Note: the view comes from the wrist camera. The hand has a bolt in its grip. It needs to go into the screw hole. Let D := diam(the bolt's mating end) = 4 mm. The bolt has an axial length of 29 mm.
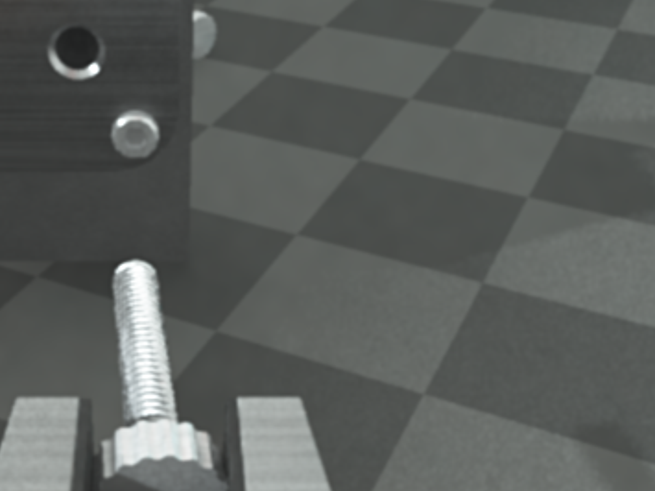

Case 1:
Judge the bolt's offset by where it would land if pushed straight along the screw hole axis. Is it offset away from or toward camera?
Away
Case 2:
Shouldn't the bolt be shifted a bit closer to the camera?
Yes
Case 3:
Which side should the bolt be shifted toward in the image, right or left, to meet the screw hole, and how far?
Left, 8.1 mm
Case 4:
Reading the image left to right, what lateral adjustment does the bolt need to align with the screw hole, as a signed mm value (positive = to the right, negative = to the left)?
-8.1 mm
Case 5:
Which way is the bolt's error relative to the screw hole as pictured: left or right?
Right
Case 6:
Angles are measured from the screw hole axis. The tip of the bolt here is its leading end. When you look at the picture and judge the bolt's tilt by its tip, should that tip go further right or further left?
The tip should go further right.
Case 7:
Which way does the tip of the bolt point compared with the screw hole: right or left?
Left
